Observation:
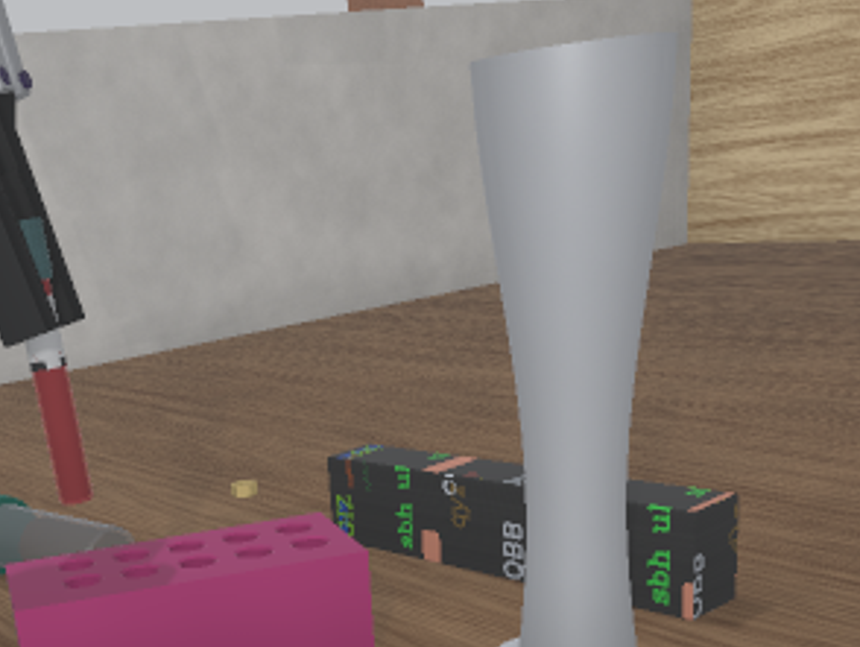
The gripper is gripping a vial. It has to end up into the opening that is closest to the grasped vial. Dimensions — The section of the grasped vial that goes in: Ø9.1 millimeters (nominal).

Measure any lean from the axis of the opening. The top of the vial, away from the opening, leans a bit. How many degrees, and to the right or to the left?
3° to the left

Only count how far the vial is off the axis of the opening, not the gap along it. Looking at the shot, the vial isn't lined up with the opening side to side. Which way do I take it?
Left

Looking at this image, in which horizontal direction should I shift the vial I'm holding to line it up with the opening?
To the left.
